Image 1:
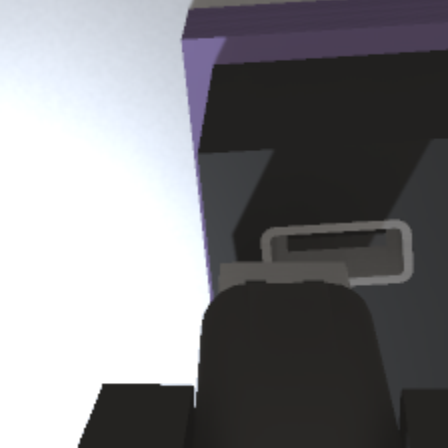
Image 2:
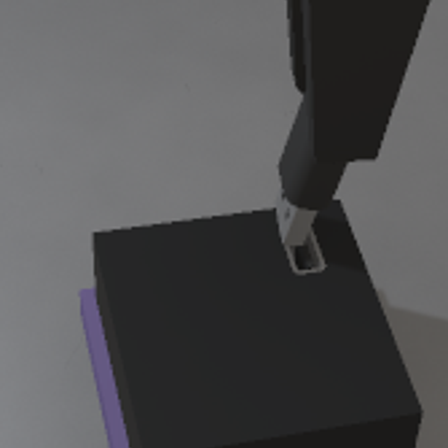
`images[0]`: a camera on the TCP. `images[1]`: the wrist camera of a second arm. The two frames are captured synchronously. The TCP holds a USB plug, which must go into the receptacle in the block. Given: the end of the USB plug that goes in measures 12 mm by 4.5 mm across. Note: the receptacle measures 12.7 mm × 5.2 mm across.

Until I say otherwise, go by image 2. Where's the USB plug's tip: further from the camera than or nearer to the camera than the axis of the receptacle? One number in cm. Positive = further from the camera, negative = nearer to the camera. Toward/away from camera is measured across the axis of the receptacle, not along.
0.45

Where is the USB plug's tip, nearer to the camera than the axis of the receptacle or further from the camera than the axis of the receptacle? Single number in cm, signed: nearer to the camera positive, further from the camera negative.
-0.45

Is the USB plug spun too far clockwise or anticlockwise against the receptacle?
clockwise

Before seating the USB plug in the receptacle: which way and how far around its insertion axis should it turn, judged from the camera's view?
counterclockwise 5°

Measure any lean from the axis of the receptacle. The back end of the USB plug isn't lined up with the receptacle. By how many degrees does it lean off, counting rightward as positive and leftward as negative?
+12°

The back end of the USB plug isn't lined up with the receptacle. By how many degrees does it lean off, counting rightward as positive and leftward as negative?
+12°

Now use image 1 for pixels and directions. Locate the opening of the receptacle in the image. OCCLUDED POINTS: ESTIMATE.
(337, 255)

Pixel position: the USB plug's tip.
(282, 284)

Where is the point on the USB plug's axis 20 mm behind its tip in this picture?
(290, 379)

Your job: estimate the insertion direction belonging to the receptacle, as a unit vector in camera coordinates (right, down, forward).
[-0.01, -0.33, 0.94]

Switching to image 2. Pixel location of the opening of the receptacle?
(302, 247)

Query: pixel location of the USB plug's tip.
(288, 224)

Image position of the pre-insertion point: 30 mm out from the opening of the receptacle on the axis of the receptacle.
(313, 138)

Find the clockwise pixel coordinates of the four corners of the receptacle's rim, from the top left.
(282, 227), (306, 224), (321, 267), (297, 271)

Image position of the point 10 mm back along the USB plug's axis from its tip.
(301, 191)

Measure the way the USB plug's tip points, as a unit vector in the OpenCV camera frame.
[-0.26, 0.60, 0.76]

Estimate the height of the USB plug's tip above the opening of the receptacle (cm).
0.18

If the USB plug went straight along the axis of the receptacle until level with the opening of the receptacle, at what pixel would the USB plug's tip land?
(287, 230)

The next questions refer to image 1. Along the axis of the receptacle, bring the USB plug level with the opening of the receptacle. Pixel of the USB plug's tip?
(283, 273)

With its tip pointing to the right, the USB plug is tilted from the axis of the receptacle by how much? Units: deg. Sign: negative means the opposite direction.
-3
